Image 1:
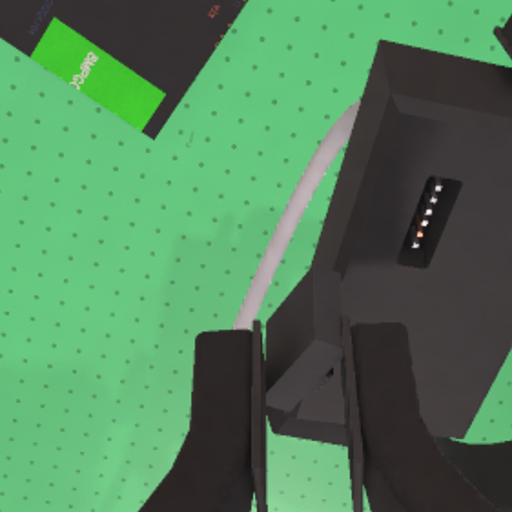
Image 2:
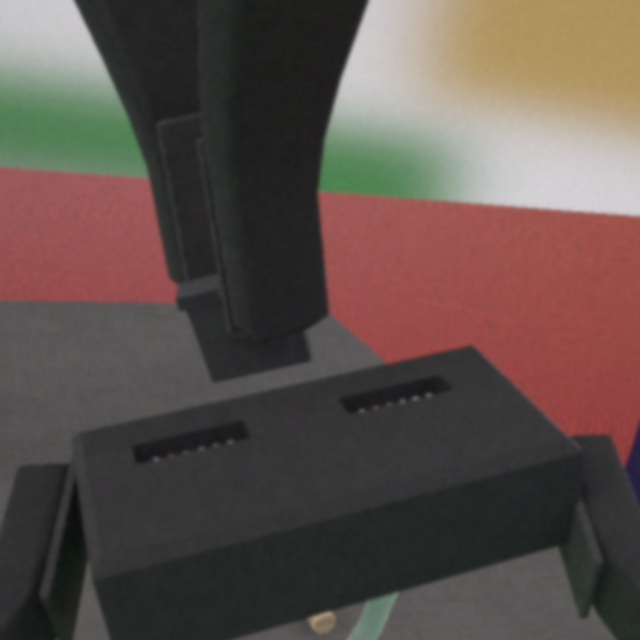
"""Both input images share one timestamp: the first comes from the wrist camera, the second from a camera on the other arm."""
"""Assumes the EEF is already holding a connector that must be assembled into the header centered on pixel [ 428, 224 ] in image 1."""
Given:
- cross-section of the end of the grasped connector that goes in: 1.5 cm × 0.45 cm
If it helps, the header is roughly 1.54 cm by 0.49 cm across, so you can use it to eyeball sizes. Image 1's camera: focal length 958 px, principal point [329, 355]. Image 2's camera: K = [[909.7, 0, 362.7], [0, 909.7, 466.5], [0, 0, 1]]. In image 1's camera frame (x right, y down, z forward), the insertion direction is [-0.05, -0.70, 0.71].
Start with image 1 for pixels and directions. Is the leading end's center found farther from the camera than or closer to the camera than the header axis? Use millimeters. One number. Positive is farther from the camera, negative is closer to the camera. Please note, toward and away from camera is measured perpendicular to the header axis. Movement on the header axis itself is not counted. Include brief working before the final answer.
Image 1: leading end at [302, 297], header at [428, 224]
Image 2: leading end at [262, 365], header at [395, 394]
Let g be the gap along the axis, d the offset away from image 1's camera, and s the offset to the right in image 1
s ≈ -18.8 mm
In image 1 it looks 6.3 mm out along the axis: 0.61 g + 0.78 d + 0.09 s = 6.3
In image 2 it looks 5.2 mm out along the axis: 0.87 g - 0.32 d - 0.38 s = 5.2
Solving: g = 1.2 mm, d = 9.3 mm
Answer: 9.3
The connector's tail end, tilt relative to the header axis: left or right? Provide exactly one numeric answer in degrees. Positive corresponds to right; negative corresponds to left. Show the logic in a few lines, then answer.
Leading end at [302, 297]
10 mm back along its center line: [302, 352]
If it were straight, that would be at [305, 345]
The difference has a component of 4.5 px left
At about 7.25 px/mm, that's 4.5 / 7.25 = 0.6 mm
Its tail end leans asin(0.6 / 10) = 3° that way, so its leading end points right
Answer: -3
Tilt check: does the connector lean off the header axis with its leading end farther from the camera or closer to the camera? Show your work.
Leading end at [302, 297]
10 mm back along its center line: [302, 352]
If it were straight, that would be at [305, 345]
The difference has a component of 7.1 px farther from the camera
At about 5.24 px/mm, that's 7.1 / 5.24 = 1.4 mm
Its tail end leans asin(1.4 / 10) = 8° that way, so its leading end points closer to the camera
Answer: closer
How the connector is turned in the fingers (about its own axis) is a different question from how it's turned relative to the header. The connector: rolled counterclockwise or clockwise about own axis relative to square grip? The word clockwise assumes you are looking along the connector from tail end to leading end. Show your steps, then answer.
Across its leading end, its midline runs from [288, 292] to [316, 302]
Square in the fingers, that would run from [287, 297] to [318, 297]
So it's rolled about 30° clockwise
Answer: clockwise
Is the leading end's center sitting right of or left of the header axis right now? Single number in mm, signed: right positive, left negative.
-18.8
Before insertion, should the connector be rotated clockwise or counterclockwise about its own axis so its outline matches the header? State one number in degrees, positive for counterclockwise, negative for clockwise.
15
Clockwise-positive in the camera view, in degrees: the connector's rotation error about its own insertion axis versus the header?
15°
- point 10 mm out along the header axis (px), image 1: [437, 270]
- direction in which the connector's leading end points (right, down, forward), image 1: [-0.01, -0.80, 0.61]
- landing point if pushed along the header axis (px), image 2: [263, 373]
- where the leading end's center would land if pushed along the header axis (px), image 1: [302, 292]
